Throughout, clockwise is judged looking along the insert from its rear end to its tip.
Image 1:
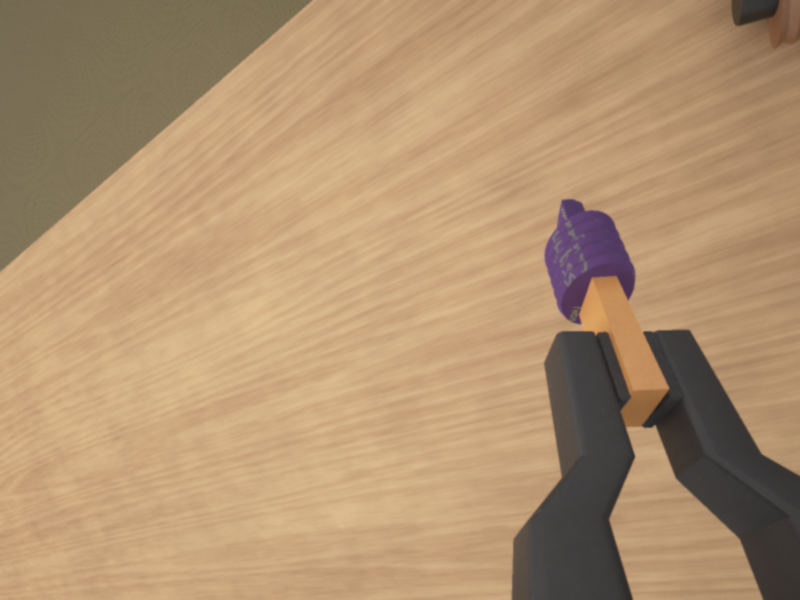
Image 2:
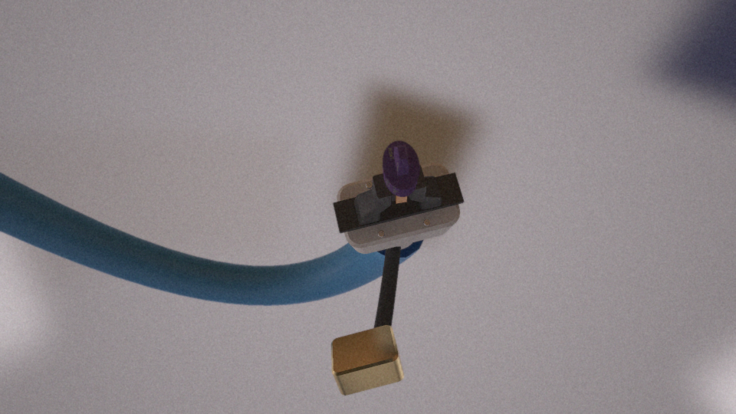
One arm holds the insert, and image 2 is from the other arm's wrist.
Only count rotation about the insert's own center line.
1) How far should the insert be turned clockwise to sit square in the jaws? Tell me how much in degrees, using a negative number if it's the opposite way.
5
